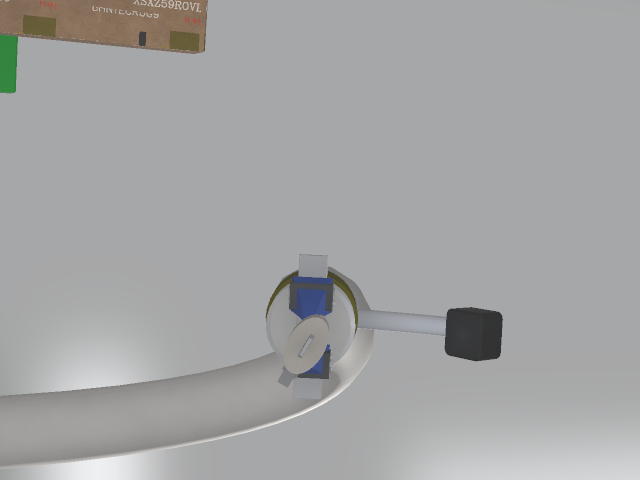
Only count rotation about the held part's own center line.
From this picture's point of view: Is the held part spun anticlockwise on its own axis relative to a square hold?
No
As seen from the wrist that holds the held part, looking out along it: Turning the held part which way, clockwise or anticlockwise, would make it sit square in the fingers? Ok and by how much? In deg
28 degrees clockwise
